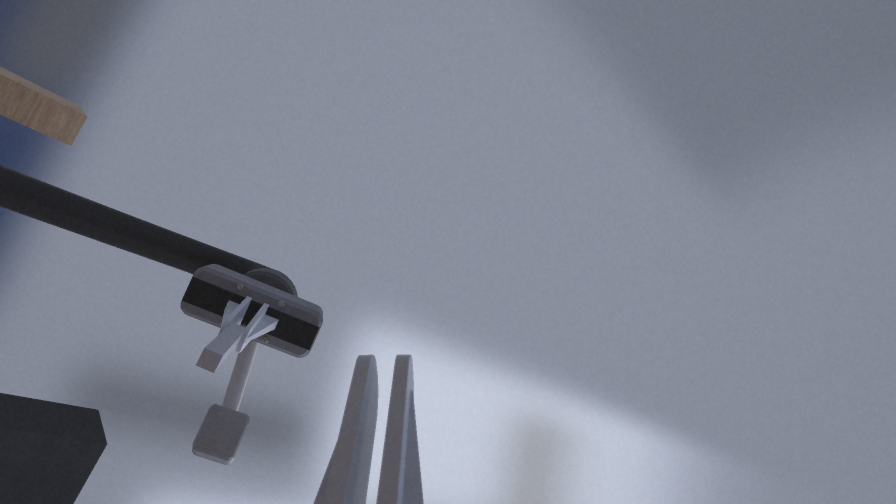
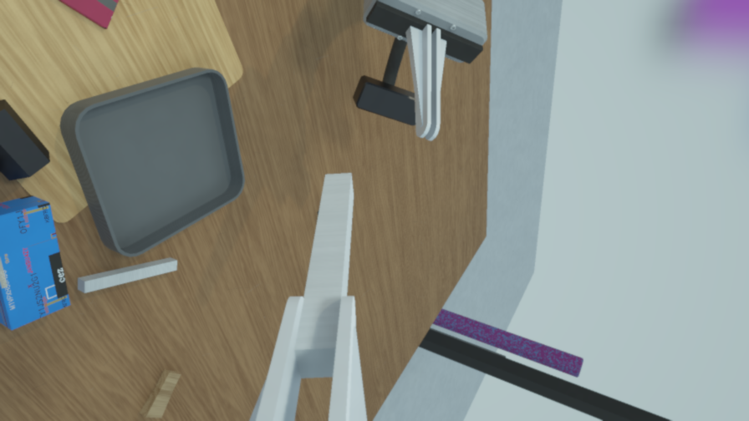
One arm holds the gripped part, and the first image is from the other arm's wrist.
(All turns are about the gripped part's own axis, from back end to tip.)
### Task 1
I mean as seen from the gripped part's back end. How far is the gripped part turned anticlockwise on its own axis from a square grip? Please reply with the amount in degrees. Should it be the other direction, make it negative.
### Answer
2.7
